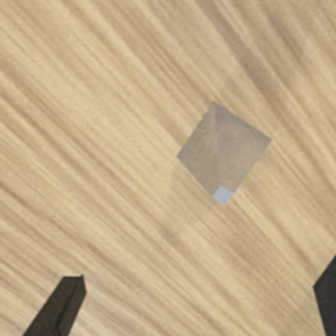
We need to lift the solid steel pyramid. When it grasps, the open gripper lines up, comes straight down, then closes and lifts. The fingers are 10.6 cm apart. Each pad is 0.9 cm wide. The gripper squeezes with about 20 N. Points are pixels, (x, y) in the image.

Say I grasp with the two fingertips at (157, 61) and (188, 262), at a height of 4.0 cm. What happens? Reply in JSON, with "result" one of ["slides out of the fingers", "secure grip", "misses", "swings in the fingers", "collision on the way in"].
{"result": "misses"}
